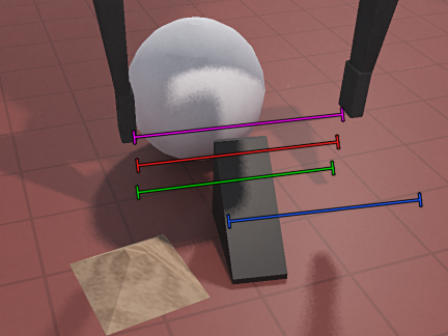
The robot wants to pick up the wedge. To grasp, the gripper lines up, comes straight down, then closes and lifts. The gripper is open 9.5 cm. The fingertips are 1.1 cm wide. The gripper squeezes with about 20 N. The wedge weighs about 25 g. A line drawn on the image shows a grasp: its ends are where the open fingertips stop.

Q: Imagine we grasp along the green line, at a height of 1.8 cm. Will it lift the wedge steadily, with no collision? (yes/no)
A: yes
